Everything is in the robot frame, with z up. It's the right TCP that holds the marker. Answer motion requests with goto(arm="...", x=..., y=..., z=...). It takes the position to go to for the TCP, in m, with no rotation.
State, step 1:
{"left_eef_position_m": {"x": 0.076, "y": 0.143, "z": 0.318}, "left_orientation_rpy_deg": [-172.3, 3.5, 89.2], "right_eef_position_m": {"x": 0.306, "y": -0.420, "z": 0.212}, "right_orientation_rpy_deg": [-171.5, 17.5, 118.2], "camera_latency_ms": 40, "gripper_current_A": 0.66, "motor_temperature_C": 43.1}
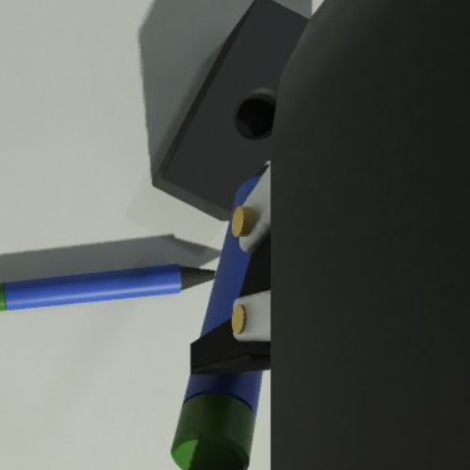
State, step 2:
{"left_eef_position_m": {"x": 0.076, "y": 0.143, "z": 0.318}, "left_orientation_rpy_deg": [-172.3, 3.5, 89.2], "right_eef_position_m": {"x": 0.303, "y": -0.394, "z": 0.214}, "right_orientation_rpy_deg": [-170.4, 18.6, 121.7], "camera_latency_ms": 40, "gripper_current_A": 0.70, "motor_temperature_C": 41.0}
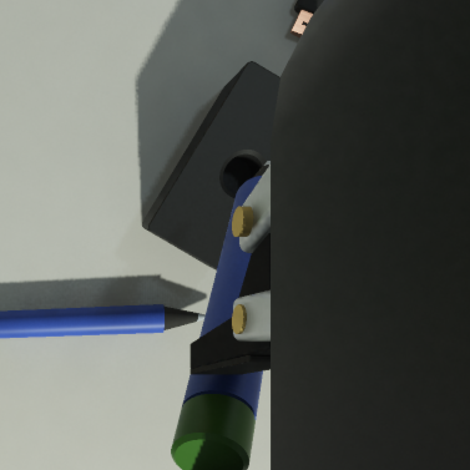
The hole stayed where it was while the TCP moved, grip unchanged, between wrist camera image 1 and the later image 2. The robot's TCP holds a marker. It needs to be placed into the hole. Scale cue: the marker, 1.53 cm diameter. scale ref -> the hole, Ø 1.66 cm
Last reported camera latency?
40 ms
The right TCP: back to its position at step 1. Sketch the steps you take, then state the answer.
Now at {"x": 0.303, "y": -0.394, "z": 0.214}
Move by {"x": 0.003, "y": -0.026, "z": -0.002}
x: 0.303 + 0.003 = 0.306
y: -0.394 - 0.026 = -0.420
z: 0.214 - 0.002 = 0.212
Answer: goto(arm="right", x=0.306, y=-0.420, z=0.212)
